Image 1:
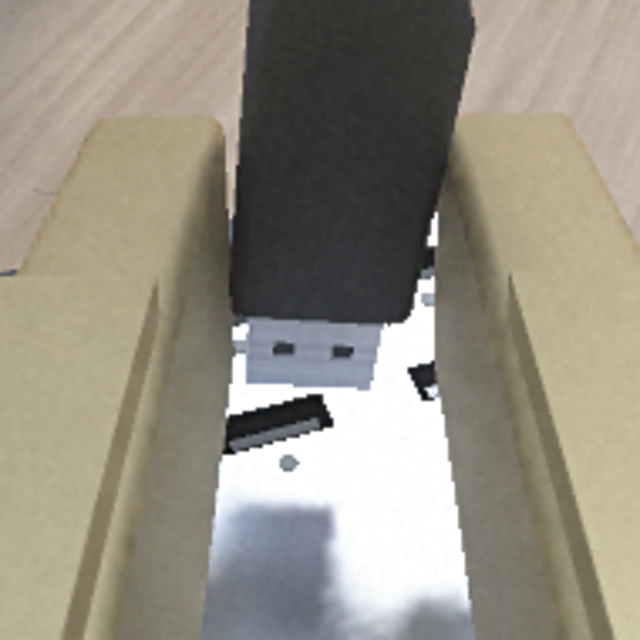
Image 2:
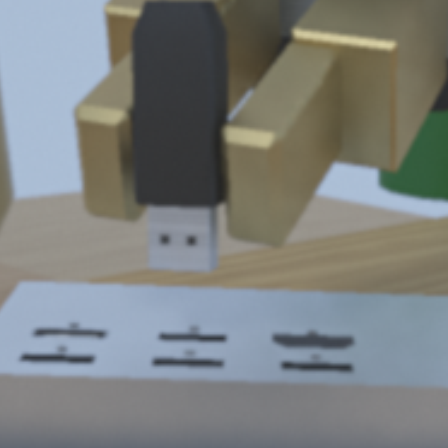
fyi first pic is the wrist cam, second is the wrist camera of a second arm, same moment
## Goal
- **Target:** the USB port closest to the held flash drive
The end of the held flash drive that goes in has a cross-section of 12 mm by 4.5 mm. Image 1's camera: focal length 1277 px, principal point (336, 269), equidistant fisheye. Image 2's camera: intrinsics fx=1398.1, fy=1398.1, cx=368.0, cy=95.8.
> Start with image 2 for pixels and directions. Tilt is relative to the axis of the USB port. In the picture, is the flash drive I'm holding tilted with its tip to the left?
No
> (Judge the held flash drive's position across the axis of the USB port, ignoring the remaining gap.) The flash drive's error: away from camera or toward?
Away from the camera.
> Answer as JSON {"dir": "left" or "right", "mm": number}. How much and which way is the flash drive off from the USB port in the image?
{"dir": "left", "mm": 2}
